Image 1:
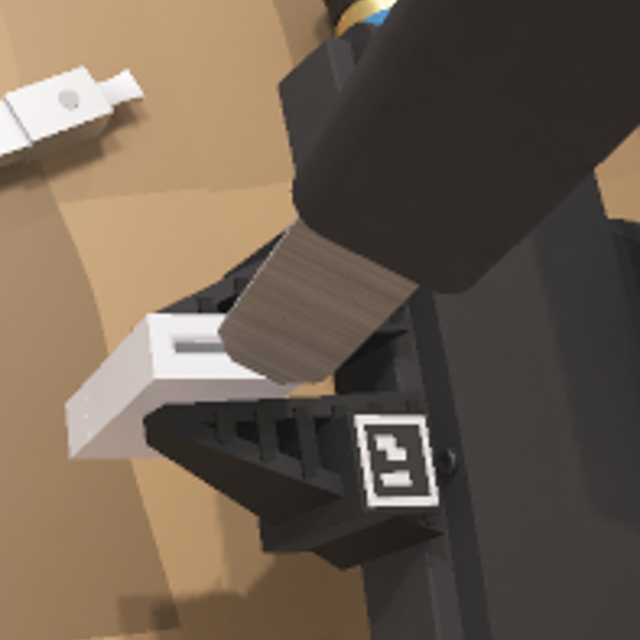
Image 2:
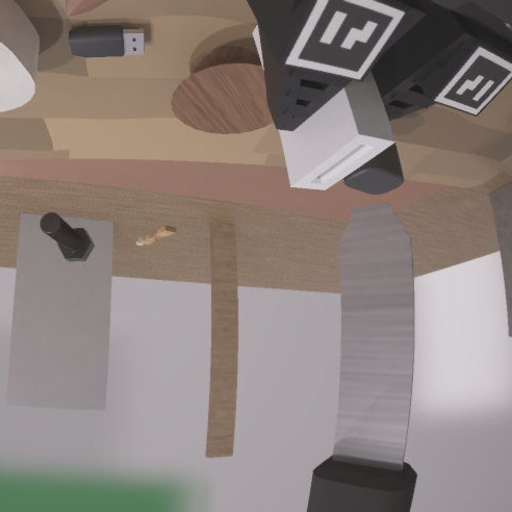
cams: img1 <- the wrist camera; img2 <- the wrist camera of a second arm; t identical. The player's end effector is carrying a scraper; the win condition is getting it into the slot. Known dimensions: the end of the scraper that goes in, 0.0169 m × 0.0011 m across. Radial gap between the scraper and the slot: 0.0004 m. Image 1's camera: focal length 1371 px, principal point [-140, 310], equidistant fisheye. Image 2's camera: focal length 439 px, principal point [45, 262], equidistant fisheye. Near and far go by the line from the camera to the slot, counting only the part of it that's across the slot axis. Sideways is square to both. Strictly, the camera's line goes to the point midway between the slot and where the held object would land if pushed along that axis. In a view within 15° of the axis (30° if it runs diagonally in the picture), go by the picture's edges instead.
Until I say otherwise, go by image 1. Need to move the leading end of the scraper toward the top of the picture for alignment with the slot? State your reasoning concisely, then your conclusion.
Tip at [256, 371], slot at [229, 346]
Gap along the axis ≈ 8.1 mm
Pushed straight in, it lands at [235, 388]
Its miss has a component of 35.2 px toward the bottom of the picture
Scale that way ≈ 6.56 px/mm
Offset = 35.2 / 6.56 = 5.4 mm
=> Yes
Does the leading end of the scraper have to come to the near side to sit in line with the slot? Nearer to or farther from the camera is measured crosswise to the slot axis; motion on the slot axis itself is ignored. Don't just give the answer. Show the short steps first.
Image 1: tip at [256, 371], slot at [229, 346]
Image 2: tip at [370, 205], slot at [340, 165]
Let g be the gap along the axis, d the offset away from image 1's camera, and s the offset downward in image 1
s ≈ 5.4 mm
In image 1 it looks 0.5 mm out along the axis: 0.51 g + 0.86 d - 0.02 s = 0.5
In image 2 it looks 9.2 mm out along the axis: 0.93 g - 0.37 d + 0.04 s = 9.2
Solving: g = 8.0 mm, d = -4.1 mm
=> No
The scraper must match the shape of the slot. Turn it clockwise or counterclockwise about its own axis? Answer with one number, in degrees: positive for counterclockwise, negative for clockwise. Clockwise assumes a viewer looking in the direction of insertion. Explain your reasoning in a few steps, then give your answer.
Across its tip, its midline runs from [231, 359] to [280, 383]
Matched to the slot, that would run from [229, 372] to [282, 370]
So it's rolled about 29° clockwise
=> 29
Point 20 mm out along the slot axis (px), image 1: [283, 298]
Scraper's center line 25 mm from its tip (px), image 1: [308, 310]
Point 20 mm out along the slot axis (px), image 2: [357, 260]
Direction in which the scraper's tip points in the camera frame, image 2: [0.00, -1.00, 0.10]
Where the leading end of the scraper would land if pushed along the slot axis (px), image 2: [362, 169]
